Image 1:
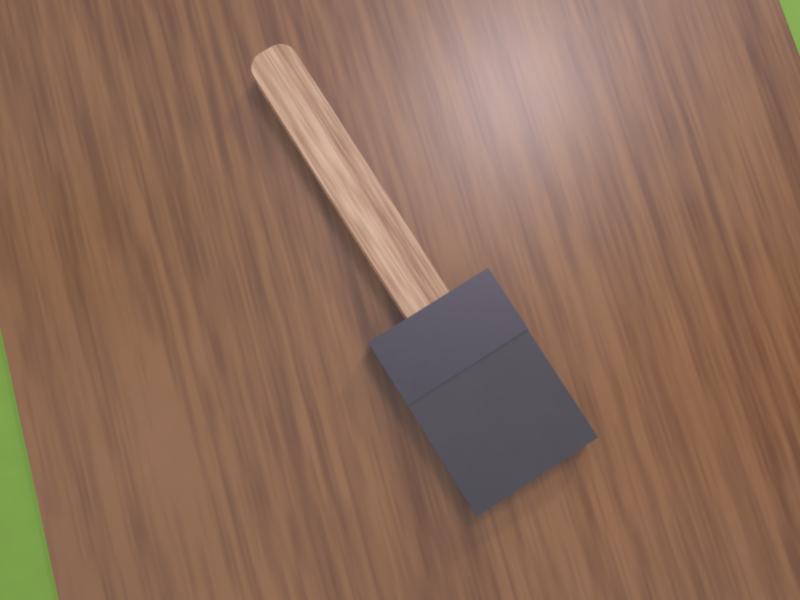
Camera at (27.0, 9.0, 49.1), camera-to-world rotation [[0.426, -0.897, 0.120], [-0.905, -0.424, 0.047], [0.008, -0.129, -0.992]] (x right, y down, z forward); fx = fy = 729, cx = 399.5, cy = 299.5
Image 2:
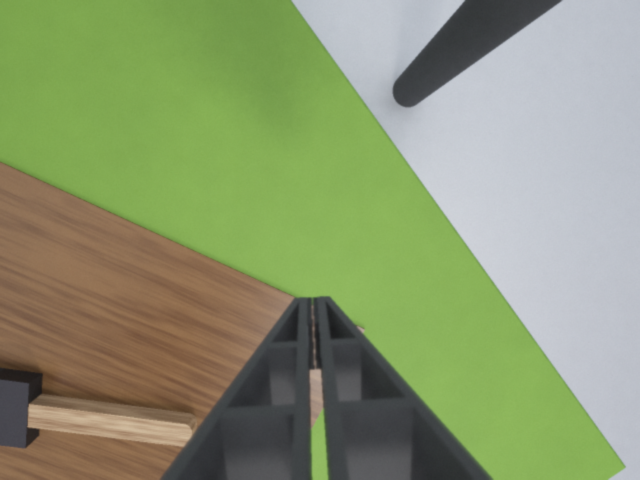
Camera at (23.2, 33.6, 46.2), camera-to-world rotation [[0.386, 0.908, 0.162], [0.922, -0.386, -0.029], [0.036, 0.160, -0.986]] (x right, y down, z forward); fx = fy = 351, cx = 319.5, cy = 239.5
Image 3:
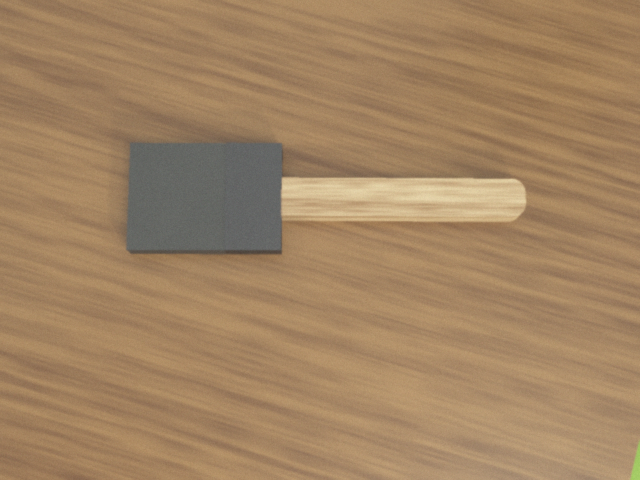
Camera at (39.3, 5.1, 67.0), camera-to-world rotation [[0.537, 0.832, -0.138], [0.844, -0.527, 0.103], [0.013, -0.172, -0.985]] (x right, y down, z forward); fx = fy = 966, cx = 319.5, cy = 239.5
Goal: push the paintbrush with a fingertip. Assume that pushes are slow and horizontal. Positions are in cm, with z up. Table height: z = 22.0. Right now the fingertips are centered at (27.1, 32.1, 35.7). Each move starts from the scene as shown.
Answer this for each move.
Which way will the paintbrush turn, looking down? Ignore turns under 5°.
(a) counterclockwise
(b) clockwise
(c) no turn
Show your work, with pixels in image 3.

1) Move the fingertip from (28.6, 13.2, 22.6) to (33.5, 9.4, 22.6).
Center of mass: (282, 199)
Path: (332, 123) to (319, 253)
Looking along the push, its line passes 2.0 cm left of the center of mass.
Pushing on the left turns it clockwise.
Answer: b

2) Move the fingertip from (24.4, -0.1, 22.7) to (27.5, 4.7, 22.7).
Center of mass: (282, 199)
Path: (42, 197) to (165, 198)
The line of the push goes through the center of mass.
That leaves almost no lever to turn it.
Answer: c

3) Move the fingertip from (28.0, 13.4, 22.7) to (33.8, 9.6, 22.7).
Center of mass: (282, 199)
Path: (327, 111) to (327, 255)
Looking along the push, its line passes 2.1 cm left of the center of mass.
Pushing on the left turns it clockwise.
Answer: b
